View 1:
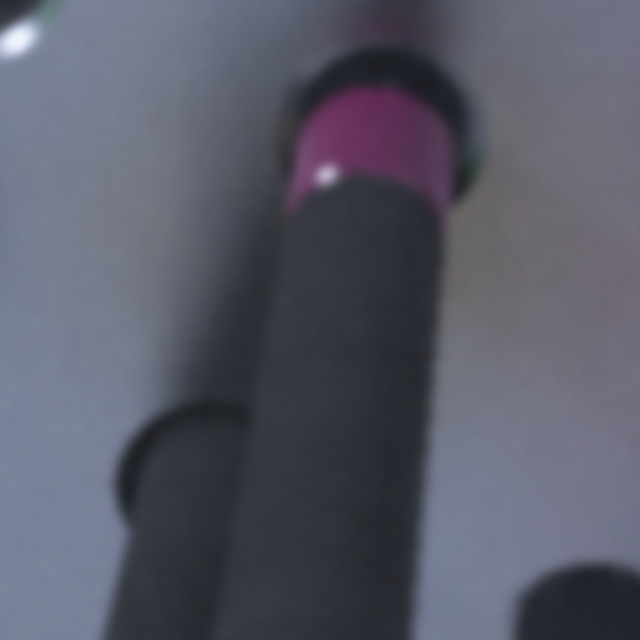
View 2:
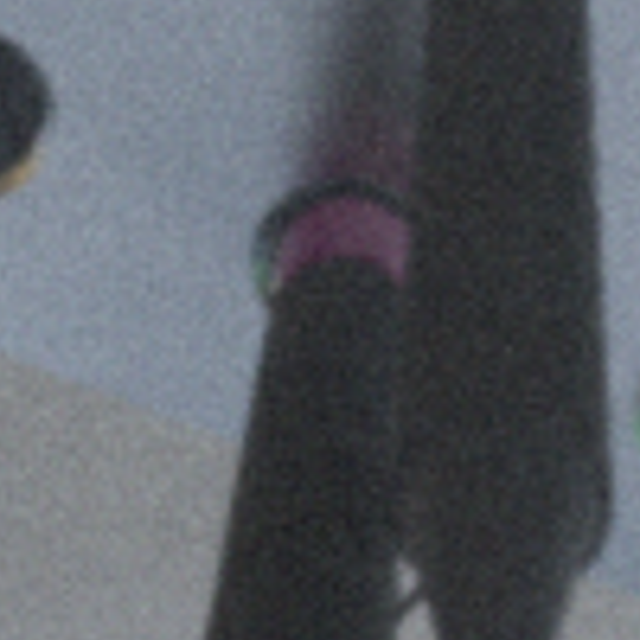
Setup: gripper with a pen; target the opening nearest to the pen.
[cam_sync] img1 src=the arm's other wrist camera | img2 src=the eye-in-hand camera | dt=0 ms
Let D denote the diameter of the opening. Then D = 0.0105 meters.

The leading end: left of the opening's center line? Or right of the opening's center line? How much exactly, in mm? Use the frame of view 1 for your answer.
0.2 mm left

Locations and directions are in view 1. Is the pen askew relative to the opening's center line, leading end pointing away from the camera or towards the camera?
Towards

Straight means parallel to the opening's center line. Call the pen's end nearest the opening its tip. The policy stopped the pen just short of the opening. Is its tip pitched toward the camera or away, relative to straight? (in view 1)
Its tip is pitched toward the camera.

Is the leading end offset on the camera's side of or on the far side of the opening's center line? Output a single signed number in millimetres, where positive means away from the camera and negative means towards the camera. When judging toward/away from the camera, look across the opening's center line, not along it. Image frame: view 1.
0.6

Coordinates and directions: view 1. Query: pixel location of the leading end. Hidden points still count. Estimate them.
[377, 148]

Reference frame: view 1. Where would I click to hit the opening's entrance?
[381, 136]

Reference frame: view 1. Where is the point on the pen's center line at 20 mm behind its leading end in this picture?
[353, 329]

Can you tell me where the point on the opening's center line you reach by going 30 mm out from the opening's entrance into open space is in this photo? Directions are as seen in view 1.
[351, 373]

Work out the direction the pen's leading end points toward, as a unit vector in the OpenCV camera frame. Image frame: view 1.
[0.08, -0.51, 0.86]

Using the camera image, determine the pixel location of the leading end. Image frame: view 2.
[350, 260]

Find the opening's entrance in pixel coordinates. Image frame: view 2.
[347, 264]

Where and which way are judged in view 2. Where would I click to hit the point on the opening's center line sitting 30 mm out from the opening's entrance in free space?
[315, 516]

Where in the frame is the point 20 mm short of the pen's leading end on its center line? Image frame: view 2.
[333, 389]

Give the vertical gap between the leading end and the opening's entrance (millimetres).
0.5

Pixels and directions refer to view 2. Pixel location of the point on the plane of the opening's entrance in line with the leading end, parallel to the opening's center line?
[351, 257]

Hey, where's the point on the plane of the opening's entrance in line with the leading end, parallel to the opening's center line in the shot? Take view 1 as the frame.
[377, 144]

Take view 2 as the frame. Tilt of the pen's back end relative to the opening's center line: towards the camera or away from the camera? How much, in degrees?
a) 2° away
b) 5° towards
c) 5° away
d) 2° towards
b
